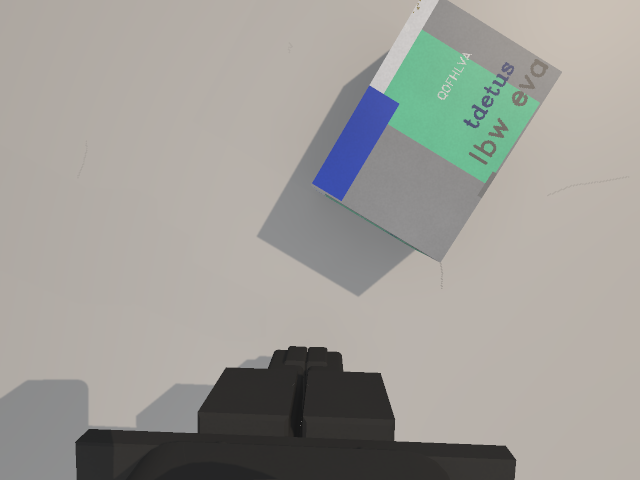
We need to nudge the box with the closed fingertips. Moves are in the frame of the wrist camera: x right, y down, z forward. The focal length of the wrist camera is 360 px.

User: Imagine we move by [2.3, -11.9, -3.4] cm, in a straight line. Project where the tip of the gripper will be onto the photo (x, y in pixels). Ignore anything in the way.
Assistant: [376, 36]

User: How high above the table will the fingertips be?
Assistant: 4.5 cm

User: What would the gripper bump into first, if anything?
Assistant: The box
